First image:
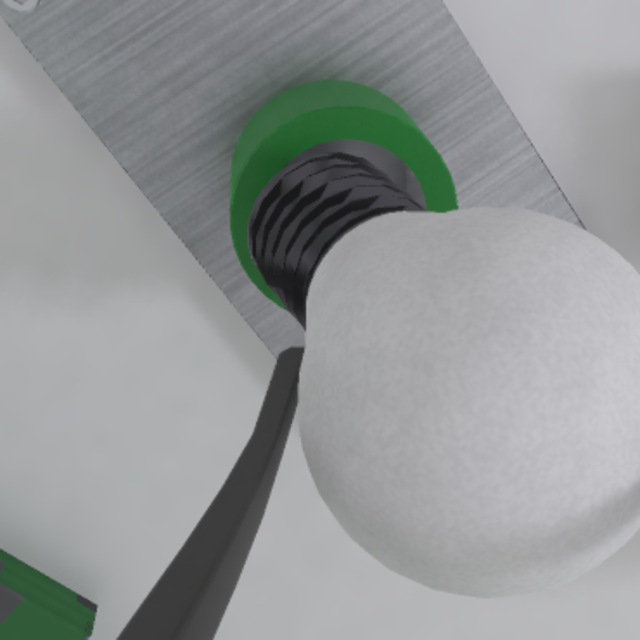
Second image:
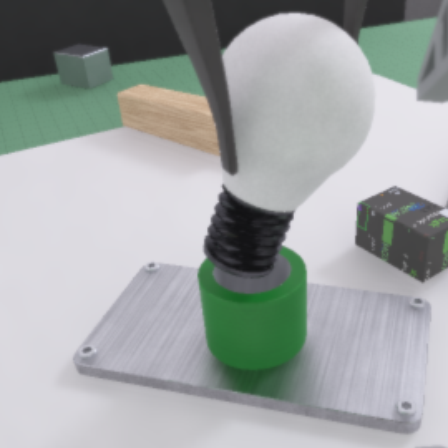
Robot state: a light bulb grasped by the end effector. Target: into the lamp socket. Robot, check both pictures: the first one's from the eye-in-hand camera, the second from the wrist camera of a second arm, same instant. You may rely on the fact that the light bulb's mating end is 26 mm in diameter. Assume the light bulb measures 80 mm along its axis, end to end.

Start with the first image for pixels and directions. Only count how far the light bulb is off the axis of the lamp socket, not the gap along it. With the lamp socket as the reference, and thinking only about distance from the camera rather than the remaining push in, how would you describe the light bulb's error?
Closer to the camera than the target
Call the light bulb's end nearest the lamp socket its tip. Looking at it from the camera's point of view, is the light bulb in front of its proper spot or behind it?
front
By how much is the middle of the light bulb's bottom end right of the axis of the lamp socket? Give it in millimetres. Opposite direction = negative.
-4.3
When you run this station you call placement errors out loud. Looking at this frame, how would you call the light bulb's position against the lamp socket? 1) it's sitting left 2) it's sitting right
1
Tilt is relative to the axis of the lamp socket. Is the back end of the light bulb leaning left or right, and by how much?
Right, 15.4°
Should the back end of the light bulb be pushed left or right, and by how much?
Left, 15.4°
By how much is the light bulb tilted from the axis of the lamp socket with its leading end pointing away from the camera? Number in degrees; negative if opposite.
-14.8
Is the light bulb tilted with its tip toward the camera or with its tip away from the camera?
It's tilted 14.8° with its tip toward the camera.
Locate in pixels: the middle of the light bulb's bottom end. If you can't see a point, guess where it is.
(320, 222)
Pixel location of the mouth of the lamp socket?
(346, 218)
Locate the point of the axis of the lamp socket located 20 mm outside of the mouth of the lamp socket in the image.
(358, 252)
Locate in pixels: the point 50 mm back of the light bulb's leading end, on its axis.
(470, 375)
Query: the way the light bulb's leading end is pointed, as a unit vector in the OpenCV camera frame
[-0.54, -0.42, 0.73]
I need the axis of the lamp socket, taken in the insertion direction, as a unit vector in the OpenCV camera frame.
[-0.25, -0.29, 0.92]
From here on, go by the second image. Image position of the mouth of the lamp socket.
(252, 269)
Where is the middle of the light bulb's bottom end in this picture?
(237, 258)
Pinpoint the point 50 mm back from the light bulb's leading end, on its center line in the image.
(286, 121)
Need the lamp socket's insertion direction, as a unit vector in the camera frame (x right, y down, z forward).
[0.03, 0.81, 0.58]
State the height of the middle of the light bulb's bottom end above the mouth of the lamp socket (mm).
6.5 mm
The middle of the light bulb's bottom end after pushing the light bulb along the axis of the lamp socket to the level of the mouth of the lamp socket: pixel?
(239, 273)
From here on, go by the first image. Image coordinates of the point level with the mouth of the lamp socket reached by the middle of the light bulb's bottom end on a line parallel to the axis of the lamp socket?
(317, 212)
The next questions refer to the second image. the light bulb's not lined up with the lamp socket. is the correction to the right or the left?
to the right
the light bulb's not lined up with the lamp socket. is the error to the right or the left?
to the left
